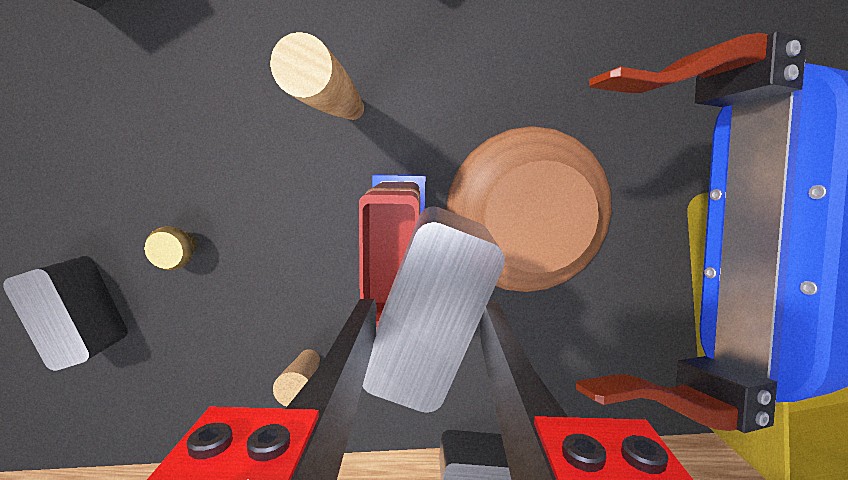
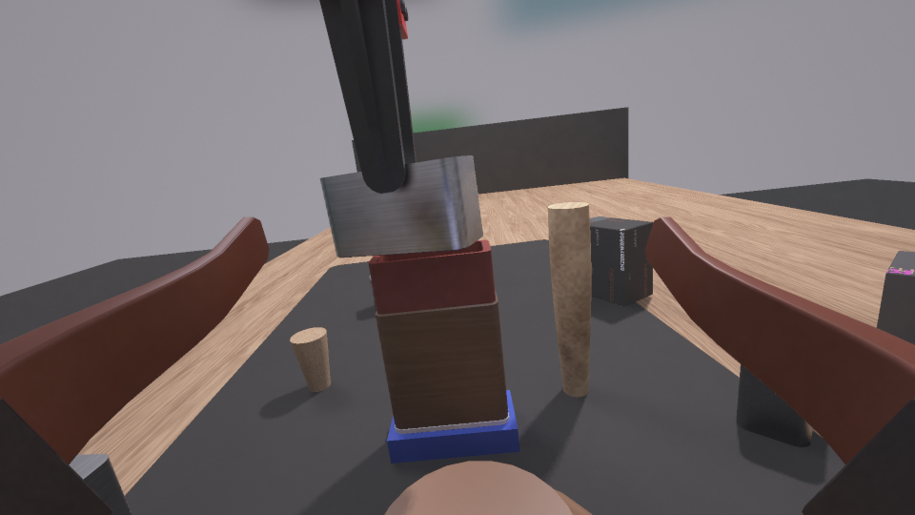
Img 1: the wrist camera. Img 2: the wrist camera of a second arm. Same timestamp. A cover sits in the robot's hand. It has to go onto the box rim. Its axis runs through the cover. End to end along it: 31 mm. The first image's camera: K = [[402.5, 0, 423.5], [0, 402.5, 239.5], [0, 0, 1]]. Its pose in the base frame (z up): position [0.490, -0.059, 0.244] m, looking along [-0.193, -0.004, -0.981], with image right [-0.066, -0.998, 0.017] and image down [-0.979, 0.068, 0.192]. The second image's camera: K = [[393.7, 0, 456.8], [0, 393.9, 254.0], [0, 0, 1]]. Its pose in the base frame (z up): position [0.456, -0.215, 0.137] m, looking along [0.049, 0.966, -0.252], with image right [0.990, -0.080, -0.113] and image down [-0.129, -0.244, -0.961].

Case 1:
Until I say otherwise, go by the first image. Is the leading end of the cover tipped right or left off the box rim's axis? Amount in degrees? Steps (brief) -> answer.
Leading end at x=430, y=286
30 mm back along its center line: x=429, y=321
If it were straight, that would be at x=433, y=318
The difference has a component of 3.6 px left
At about 3.41 px/mm, that's 3.6 / 3.41 = 1.1 mm
Its tail end leans asin(1.1 / 30) = 2° that way, so its leading end points right
Final answer: Right, 2°

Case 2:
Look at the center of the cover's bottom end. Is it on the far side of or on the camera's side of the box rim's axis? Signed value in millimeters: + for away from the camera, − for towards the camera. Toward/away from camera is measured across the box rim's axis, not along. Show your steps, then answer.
The first image: leading end at x=430, y=286, box rim at x=388, y=264
The second image: leading end at x=409, y=246, box rim at x=430, y=251
Let g be the gap along the axis, d the offset away from the first image's camera, and s the offset to the right in the first image
s ≈ 16.1 mm
In the first image it looks 3.9 mm out along the axis: 0.26 g + 0.95 d - 0.19 s = 3.9
In the second image it looks 3.0 mm out along the axis: 0.97 g + 0.04 d - 0.23 s = 3.0
Solving: g = 6.7 mm, d = 5.5 mm
Final answer: 5.5

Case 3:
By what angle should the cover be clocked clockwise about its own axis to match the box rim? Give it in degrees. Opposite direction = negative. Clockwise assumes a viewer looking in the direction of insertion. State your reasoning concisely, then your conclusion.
Across its leading end, its midline runs from x=396, y=274 to x=463, y=299
Matched to the box rim, that would run from x=394, y=285 to x=466, y=287
So it's rolled about 20° clockwise
Final answer: -20

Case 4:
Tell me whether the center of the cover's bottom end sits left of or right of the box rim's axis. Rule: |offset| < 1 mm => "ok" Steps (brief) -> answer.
Leading end at x=430, y=286, box rim at x=388, y=264
Gap along the axis ≈ 6.8 mm
Pushed straight on, it lands at x=429, y=281
Its miss has a component of 42.3 px right
Scale that way ≈ 2.63 px/mm
Offset = 42.3 / 2.63 = 16.1 mm
Final answer: Right

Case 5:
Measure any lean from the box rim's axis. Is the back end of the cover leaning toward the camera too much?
No

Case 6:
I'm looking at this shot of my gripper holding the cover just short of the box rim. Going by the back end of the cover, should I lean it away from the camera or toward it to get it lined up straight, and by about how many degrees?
Toward the camera, 2°

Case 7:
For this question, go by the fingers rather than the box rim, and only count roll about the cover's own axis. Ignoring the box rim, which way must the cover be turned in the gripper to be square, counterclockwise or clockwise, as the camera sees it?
It must be turned counterclockwise in the gripper.

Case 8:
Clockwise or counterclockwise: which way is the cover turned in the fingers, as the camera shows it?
clockwise
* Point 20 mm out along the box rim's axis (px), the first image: x=384, y=279
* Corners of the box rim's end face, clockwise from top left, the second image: x=377, y=251, x=488, y=239, x=491, y=250, x=366, y=264
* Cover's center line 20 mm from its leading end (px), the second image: x=400, y=196
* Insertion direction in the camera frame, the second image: [0.11, 0.96, 0.25]
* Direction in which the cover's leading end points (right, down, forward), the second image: [0.14, 0.97, 0.22]
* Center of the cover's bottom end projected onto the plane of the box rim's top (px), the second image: x=412, y=262
